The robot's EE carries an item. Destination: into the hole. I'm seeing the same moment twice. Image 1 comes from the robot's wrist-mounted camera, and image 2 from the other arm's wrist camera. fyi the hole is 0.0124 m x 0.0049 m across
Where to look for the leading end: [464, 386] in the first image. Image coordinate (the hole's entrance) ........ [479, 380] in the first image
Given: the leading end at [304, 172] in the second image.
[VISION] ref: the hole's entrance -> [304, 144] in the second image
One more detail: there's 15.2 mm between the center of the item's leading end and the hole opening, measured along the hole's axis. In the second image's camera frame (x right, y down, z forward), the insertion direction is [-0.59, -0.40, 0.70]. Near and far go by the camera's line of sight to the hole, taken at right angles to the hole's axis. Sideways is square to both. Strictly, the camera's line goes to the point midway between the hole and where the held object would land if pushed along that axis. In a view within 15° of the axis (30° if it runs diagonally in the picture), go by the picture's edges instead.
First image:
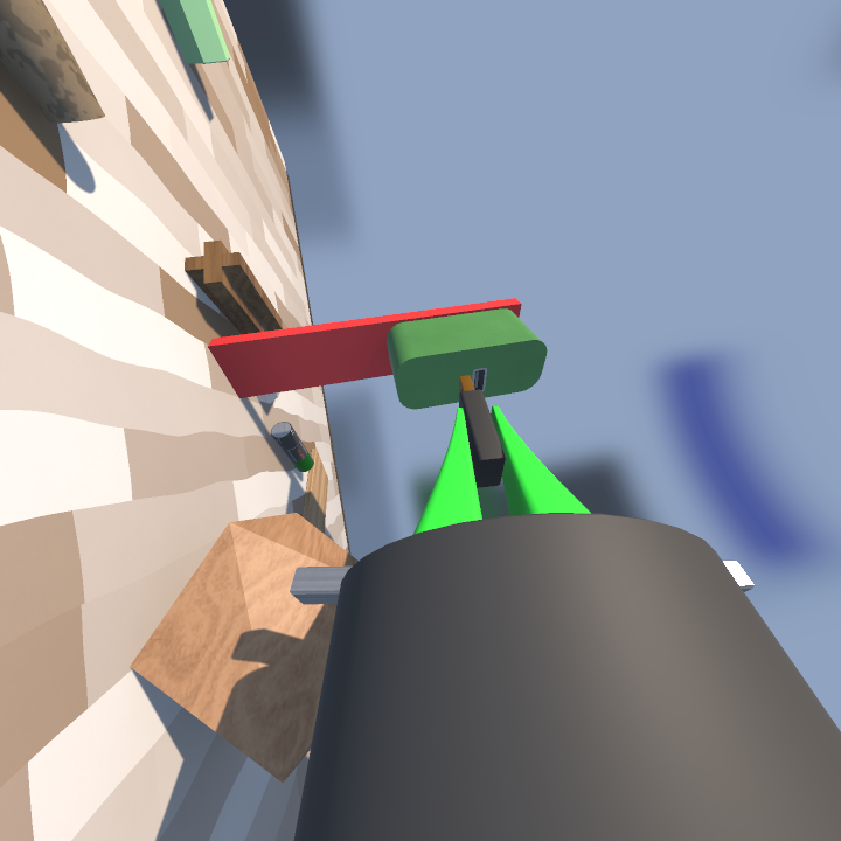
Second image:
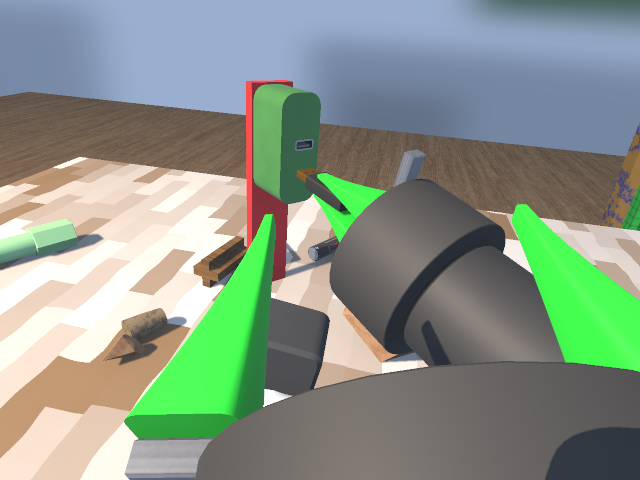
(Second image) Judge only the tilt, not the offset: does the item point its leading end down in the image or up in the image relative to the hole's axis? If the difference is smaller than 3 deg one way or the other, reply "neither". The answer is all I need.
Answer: up

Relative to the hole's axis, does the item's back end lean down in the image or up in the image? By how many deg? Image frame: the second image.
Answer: down, 5 deg

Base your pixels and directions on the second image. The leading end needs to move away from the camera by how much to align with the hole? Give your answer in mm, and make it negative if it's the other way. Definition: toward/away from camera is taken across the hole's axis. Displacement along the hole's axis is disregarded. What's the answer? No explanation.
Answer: 3.1

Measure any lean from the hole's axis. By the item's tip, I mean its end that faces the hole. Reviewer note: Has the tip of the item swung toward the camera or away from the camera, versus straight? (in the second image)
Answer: The tip has swung 4° toward the camera.

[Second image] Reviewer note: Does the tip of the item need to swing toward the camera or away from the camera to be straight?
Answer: The tip needs to swing 4° away from the camera.

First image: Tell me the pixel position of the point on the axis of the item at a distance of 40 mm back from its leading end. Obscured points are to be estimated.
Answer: [486, 460]

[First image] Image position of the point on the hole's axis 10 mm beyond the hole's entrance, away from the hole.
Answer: [486, 393]

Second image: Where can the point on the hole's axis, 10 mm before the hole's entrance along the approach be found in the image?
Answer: [313, 148]

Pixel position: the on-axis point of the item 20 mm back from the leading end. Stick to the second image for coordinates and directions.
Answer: [323, 184]

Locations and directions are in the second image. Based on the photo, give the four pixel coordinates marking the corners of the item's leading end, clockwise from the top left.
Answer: [296, 170], [312, 167], [311, 173], [296, 176]

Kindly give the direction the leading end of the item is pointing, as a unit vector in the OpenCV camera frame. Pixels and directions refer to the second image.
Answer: [-0.60, -0.49, 0.64]

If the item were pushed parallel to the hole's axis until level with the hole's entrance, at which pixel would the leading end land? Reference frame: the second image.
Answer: [291, 165]

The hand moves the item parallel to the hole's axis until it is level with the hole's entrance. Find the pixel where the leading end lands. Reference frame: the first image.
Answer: [454, 367]

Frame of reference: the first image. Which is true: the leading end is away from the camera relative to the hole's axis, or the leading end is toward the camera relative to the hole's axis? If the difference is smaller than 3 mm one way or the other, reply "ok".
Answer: toward

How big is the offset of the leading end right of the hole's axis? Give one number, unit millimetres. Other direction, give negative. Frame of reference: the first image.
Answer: -7.2

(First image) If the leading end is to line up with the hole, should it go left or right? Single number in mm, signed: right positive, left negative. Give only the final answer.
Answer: 7.2
